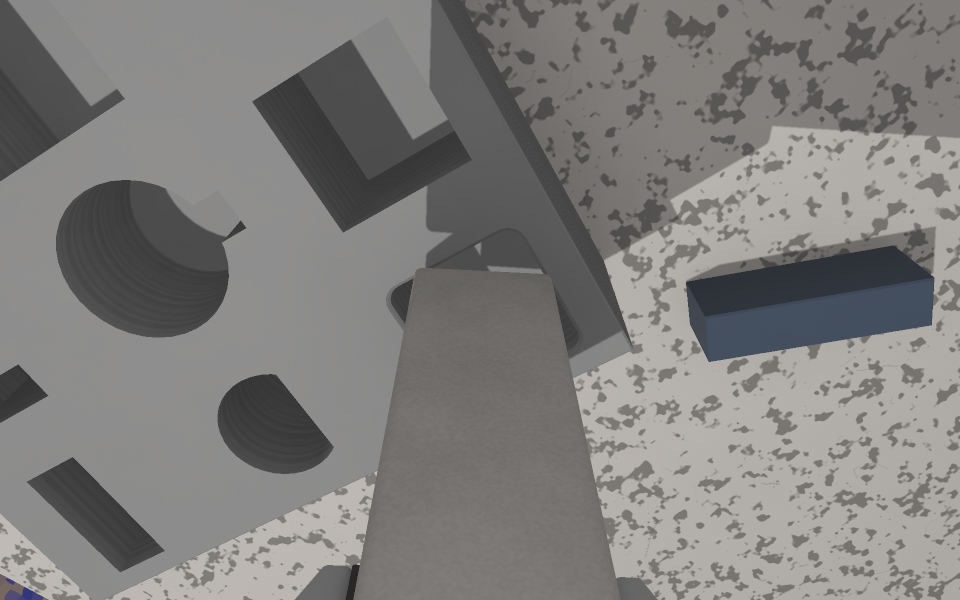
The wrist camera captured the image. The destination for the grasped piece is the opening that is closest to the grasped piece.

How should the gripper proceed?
Turn the grasped piece 33 degrees counterclockwise, as seen from its back end. Then push it straight in.
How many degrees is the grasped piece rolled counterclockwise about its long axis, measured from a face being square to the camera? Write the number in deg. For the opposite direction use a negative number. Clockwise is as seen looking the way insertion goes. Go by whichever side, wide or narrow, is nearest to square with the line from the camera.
-3
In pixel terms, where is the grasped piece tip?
(479, 332)
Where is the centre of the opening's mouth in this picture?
(485, 320)
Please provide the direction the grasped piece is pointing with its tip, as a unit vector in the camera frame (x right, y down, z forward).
[0.00, -0.43, 0.90]
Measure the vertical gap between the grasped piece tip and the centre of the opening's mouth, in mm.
7
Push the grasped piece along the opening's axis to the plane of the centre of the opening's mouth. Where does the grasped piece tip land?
(480, 319)
